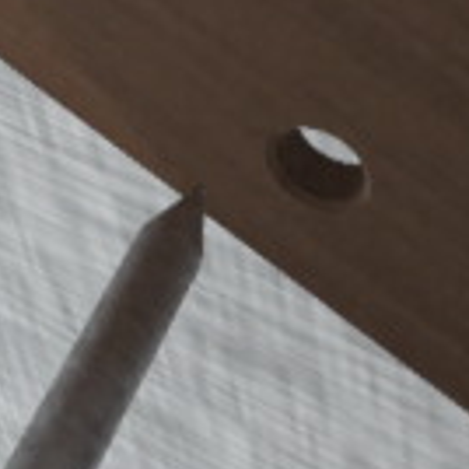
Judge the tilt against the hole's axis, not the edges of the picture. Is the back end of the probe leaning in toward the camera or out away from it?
toward

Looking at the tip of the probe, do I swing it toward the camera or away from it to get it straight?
Toward

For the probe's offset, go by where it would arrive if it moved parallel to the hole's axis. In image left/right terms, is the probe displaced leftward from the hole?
Yes

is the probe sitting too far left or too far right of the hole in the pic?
too far left

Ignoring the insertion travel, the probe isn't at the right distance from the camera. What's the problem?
It's too far from the camera.

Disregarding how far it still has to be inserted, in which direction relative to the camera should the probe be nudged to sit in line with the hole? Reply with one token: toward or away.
toward

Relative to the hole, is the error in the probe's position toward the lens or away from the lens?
Away from the lens

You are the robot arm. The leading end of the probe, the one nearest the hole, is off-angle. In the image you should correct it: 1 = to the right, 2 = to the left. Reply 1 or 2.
1
